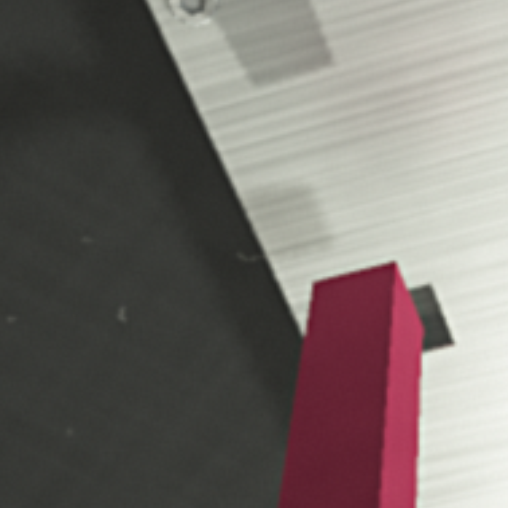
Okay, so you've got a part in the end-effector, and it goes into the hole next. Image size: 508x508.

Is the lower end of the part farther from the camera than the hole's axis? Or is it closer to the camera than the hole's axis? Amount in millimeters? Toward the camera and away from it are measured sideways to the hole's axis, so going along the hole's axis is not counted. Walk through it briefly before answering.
Tip at (368, 302), hole at (405, 324)
Gap along the axis ≈ 17.6 mm
Pushed straight in, it lands at (376, 214)
Its miss has a component of 107.8 px closer to the camera
Scale that way ≈ 6.59 px/mm
Offset = 107.8 / 6.59 = 16.4 mm
Final answer: Closer, 16.4 mm
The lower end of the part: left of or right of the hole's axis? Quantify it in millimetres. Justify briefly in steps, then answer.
Tip at (368, 302), hole at (405, 324)
Gap along the axis ≈ 17.6 mm
Pushed straight in, it lands at (376, 214)
Its miss has a component of 36.1 px left
Scale that way ≈ 8.07 px/mm
Offset = 36.1 / 8.07 = 4.5 mm
Final answer: Left, 4.5 mm
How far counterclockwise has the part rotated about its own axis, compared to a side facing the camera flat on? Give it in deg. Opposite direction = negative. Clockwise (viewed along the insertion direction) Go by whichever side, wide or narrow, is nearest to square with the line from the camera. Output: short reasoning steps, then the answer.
Across its tip, its midline runs from (332, 311) to (405, 292)
Square to the camera, that would run from (329, 298) to (407, 305)
So it's rolled about 23° counterclockwise
Final answer: +23
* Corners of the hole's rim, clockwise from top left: (355, 304), (430, 284), (454, 344), (381, 363)
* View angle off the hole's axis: 38°
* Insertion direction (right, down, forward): [-0.02, -0.51, 0.86]
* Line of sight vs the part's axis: 37°
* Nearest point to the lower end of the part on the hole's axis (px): (400, 417)
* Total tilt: 0°
